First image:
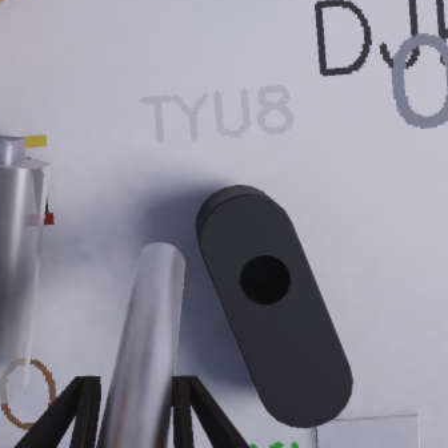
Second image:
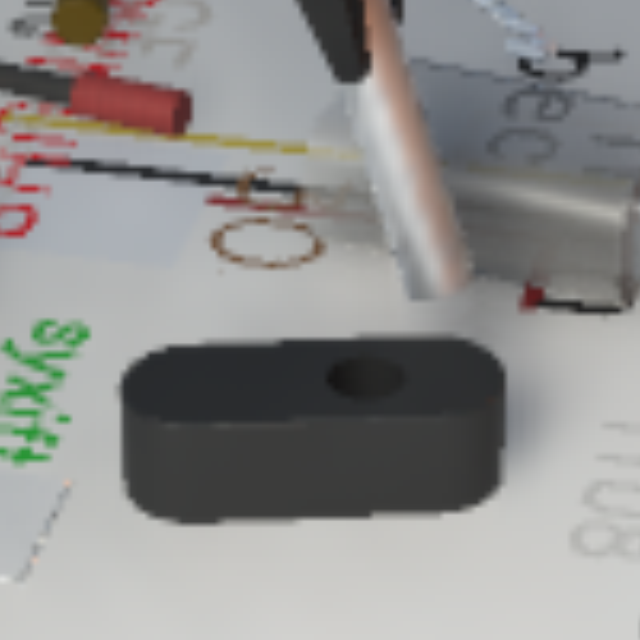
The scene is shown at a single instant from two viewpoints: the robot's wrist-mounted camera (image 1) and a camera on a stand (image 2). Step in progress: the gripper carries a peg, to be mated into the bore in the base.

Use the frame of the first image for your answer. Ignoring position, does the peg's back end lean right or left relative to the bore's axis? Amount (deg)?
left, 11 degrees
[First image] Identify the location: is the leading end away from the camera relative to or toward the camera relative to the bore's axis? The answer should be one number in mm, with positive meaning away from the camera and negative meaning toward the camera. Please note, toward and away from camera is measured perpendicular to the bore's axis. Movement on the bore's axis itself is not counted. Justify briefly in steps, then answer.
The first image: leading end at (160,263), bore at (265,280)
The second image: leading end at (440,284), bore at (366,377)
Let g be the gap along the axis, d the offset away from the first image's camera, and s the offset to the right in the first image
s ≈ -23.9 mm
In the first image it looks -16.3 mm out along the axis: 0.3 g + 0.93 d + 0.21 s = -16.3
In the second image it looks 15.9 mm out along the axis: 0.83 g - 0.01 d - 0.56 s = 15.9
Solving: g = 2.9 mm, d = -13.1 mm
Answer: -13.1
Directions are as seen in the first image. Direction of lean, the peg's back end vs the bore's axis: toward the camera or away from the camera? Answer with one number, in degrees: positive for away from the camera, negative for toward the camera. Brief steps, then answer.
Leading end at (160,263)
50 mm back along its center line: (137,414)
If it were straight, that would be at (162,331)
The difference has a component of 78.2 px away from the camera
At about 5.47 px/mm, that's 78.2 / 5.47 = 14.3 mm
Its back end leans asin(14.3 / 50) = 17° that way, so its leading end points toward the camera
Answer: +17
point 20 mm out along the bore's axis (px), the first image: (279,303)
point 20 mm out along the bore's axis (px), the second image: (366,275)
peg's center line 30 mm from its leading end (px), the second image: (390,125)
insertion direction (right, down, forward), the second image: [0.04, 0.86, 0.51]
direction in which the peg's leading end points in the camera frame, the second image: [0.31, 0.90, 0.30]
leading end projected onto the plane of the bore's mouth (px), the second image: (440,299)
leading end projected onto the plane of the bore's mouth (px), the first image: (160,260)
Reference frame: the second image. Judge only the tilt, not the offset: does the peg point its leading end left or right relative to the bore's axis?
right
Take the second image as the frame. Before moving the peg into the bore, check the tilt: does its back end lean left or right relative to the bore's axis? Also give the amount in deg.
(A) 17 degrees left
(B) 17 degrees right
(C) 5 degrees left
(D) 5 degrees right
A
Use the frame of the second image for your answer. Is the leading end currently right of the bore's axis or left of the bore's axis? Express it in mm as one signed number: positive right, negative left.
+12.4
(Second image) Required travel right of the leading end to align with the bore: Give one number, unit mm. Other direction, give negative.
-12.4
